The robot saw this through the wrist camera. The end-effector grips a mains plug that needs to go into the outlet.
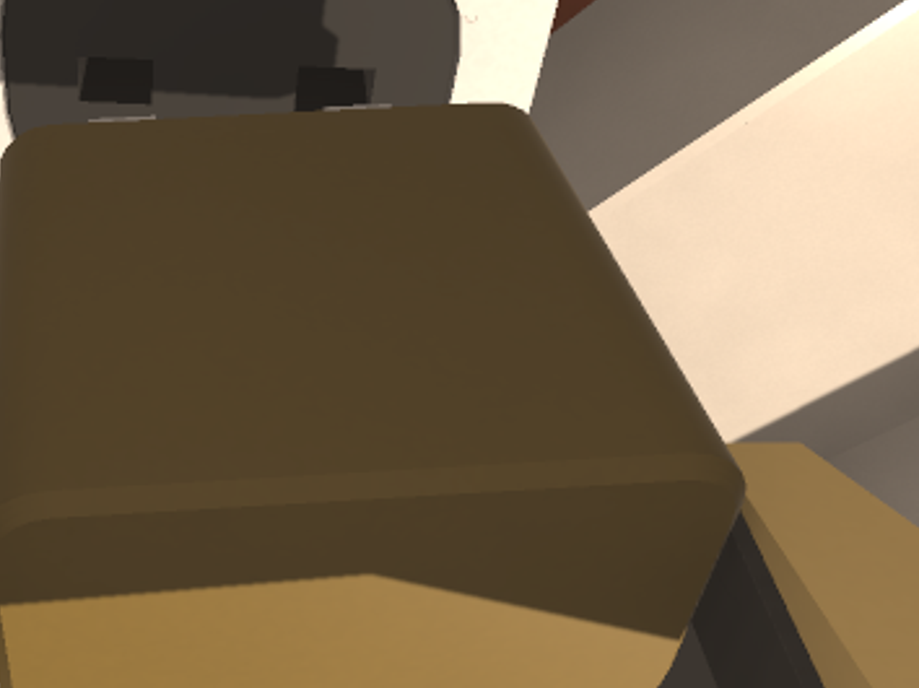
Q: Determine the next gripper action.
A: Tilt the mains plug's back end 7.6° left and 2.4° away from the camera, pivoting on its leading end. Move the mains plug 2 mm left and 1 mm away from the camera. Then guide it straight in.
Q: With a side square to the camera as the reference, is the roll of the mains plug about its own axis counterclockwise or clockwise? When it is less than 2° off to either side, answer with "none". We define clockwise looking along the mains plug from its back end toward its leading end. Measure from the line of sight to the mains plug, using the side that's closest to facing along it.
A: Clockwise
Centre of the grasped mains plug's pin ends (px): (238, 127)
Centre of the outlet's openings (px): (224, 85)
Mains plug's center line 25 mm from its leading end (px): (277, 295)
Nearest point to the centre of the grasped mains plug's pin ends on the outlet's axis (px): (222, 134)
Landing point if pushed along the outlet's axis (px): (240, 78)
